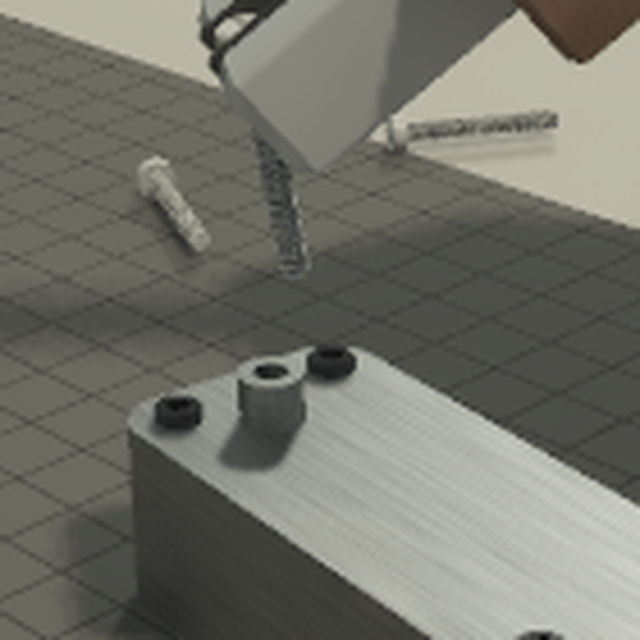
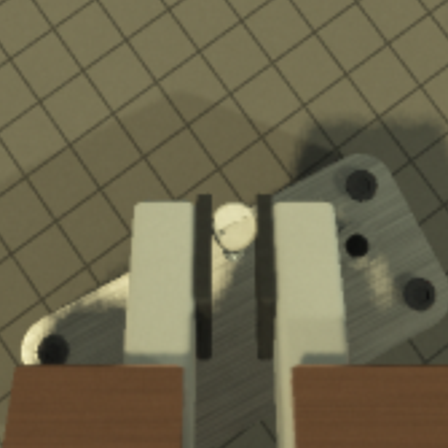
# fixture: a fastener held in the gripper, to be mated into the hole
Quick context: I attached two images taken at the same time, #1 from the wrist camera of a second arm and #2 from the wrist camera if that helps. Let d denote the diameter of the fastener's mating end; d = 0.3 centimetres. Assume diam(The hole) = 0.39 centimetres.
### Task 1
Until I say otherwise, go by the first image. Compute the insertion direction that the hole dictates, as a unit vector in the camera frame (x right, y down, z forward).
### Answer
[0.07, 0.93, 0.36]
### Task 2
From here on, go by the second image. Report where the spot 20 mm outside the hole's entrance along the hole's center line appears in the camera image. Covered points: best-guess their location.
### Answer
(374, 250)
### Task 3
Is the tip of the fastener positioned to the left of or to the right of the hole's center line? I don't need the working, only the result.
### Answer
left
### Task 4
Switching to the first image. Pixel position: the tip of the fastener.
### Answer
(296, 273)
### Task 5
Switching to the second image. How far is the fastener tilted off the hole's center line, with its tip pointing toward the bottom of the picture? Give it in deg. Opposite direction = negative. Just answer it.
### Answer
9
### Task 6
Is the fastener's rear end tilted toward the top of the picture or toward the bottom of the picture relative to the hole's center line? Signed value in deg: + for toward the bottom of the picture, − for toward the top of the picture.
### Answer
-9
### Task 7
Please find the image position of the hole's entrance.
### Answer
(357, 246)
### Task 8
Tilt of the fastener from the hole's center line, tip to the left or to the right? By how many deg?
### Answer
0°
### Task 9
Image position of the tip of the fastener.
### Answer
(233, 251)
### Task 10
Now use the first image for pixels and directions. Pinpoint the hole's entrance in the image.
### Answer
(270, 371)
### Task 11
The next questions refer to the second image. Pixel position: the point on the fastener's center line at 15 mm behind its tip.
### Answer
(233, 237)
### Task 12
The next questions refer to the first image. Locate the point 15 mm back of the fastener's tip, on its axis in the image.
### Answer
(266, 131)
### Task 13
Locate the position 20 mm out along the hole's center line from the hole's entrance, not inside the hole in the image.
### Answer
(265, 197)
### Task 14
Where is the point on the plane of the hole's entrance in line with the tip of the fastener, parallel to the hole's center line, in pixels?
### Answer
(301, 463)
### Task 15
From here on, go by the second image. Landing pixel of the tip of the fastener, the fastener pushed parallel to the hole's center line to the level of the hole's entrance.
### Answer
(231, 247)
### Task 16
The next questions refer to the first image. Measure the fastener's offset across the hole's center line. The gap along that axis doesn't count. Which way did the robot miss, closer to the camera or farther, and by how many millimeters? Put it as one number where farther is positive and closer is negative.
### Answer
-20 mm
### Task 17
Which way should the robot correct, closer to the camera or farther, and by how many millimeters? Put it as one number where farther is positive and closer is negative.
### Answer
+20 mm
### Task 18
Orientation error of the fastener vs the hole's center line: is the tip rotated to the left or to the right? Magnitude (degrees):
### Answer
9° right
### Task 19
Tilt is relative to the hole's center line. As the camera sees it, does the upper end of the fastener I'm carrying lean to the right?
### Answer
No
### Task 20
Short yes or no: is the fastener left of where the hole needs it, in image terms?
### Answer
No
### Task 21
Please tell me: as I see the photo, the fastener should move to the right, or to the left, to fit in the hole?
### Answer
To the left
